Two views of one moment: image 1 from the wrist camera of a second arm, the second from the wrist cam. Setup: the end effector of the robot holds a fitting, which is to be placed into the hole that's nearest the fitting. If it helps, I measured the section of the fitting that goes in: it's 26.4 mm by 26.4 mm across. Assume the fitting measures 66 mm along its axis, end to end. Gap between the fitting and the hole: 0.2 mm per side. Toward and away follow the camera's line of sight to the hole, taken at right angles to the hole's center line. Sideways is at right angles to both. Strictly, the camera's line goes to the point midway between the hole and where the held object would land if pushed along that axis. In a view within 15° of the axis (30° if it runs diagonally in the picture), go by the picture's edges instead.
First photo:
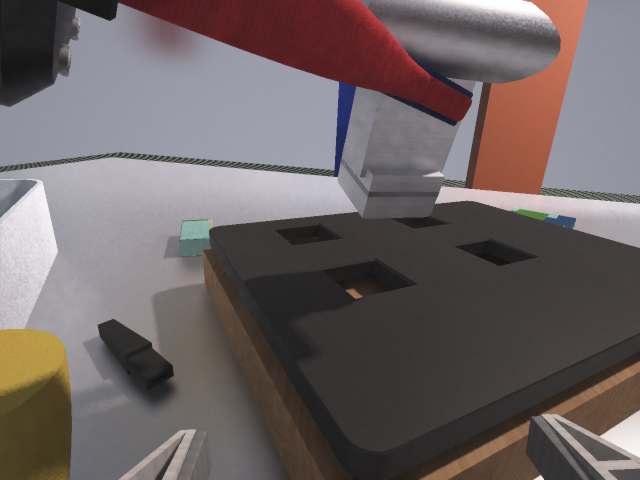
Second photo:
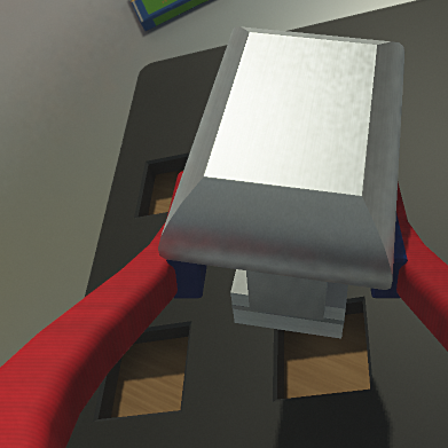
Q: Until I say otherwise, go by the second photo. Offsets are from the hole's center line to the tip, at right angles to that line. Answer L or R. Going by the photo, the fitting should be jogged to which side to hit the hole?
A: L
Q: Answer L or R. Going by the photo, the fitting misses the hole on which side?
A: R
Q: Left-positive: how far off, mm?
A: -2.2 mm
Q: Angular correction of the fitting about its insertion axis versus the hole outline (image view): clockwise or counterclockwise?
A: counterclockwise
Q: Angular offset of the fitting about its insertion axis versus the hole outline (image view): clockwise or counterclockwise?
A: clockwise
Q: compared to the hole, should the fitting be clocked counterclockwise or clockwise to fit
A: counterclockwise
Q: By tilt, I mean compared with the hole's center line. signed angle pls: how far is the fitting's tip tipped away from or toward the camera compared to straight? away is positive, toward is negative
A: +8°
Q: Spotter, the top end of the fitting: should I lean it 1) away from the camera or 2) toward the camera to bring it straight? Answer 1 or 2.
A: 1
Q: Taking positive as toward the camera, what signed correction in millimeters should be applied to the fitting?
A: +1.7 mm
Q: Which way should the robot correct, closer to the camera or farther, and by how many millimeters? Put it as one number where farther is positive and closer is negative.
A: -1.7 mm
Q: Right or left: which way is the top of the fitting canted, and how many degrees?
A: Right, 14 degrees
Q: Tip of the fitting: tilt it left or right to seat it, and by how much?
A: Right by 14°
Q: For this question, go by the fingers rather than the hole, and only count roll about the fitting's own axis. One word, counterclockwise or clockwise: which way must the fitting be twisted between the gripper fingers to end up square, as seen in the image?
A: counterclockwise
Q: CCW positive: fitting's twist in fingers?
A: -9°
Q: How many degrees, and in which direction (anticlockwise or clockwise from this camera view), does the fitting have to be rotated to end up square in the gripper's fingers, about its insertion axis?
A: 9°, anticlockwise
